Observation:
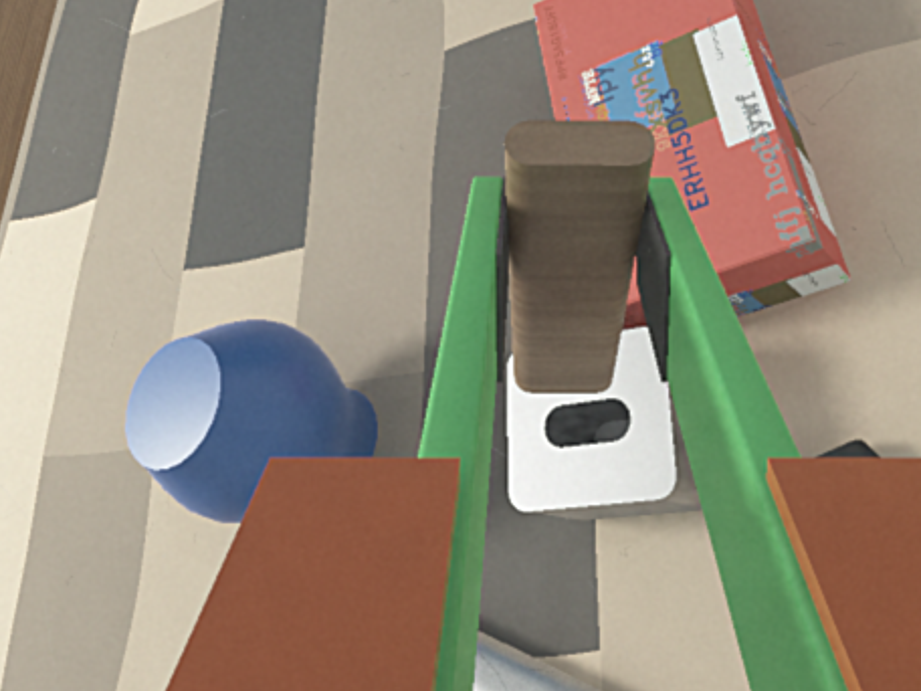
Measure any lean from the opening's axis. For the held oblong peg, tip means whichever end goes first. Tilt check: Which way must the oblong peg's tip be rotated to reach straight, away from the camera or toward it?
The tip must be rotated 24° toward the camera.
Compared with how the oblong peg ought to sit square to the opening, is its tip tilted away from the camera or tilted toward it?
Away from the camera
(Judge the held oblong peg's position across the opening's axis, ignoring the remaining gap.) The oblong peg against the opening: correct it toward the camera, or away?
away
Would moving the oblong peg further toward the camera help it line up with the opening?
No
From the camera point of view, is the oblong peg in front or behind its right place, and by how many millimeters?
In front, 11.9 mm
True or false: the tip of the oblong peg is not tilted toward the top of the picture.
True
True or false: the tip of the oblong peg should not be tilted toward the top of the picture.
False
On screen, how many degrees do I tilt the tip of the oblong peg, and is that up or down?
19°, up
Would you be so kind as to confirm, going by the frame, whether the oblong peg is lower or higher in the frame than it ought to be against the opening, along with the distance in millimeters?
Higher, 7.7 mm
